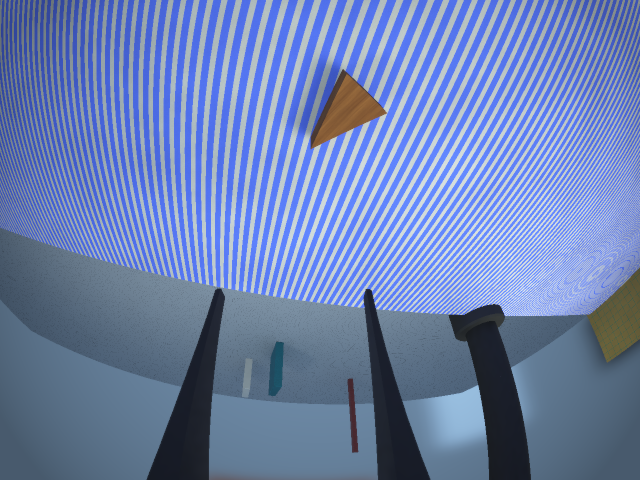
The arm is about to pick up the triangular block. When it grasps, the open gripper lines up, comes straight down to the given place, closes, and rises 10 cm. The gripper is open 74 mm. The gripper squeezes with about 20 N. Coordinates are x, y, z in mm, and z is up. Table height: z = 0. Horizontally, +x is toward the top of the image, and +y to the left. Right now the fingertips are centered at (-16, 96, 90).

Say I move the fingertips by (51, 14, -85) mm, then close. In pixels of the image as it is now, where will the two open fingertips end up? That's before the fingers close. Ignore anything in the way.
(216, 135) and (330, 131)

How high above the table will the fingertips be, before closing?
6 mm

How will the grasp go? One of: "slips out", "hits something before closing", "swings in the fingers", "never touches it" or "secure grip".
hits something before closing
